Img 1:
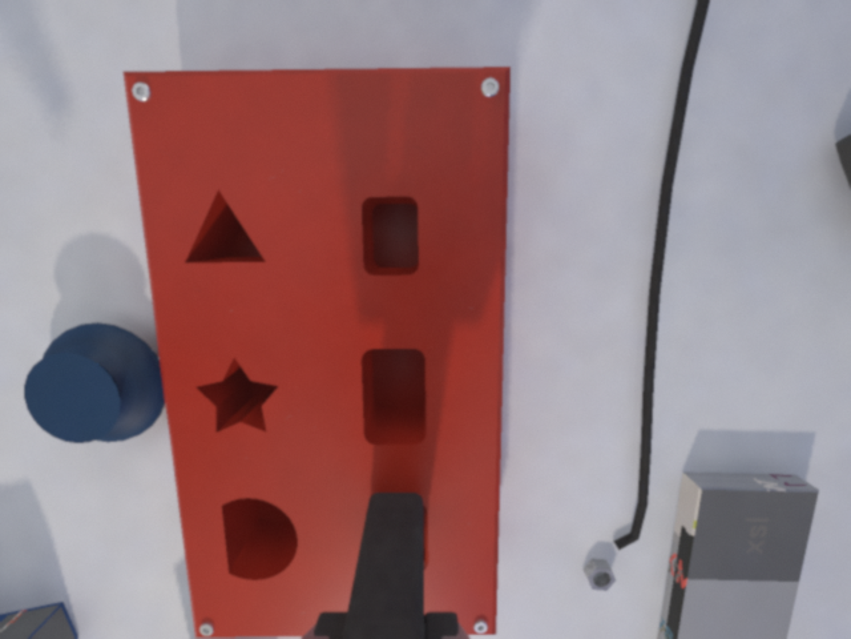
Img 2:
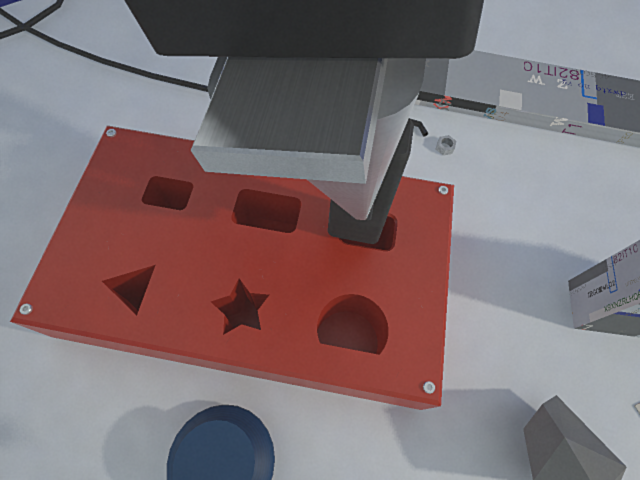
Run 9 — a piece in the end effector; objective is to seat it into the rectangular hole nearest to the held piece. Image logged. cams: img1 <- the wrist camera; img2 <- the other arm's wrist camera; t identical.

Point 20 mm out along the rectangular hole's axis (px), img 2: [374, 206]
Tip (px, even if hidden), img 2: [354, 225]
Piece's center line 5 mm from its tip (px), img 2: [355, 219]
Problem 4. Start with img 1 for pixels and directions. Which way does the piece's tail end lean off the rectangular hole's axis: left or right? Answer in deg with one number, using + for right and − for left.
0
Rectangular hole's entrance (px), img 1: [397, 538]
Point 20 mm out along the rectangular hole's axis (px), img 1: [393, 590]
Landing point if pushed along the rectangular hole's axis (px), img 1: [396, 520]
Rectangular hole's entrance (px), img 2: [368, 228]
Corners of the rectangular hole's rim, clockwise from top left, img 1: [368, 504], [424, 504], [425, 571], [371, 571]
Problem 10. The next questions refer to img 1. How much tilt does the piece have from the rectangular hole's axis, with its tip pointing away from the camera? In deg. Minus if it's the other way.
0
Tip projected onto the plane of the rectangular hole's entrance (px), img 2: [354, 226]
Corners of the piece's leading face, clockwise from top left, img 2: [335, 207], [379, 215], [375, 243], [329, 234]
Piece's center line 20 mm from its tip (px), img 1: [392, 574]
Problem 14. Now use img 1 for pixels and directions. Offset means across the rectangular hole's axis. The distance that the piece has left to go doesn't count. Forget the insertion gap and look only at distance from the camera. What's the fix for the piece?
Move it away from the camera.
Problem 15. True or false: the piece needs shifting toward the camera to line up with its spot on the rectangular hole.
False
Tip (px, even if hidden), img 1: [396, 523]
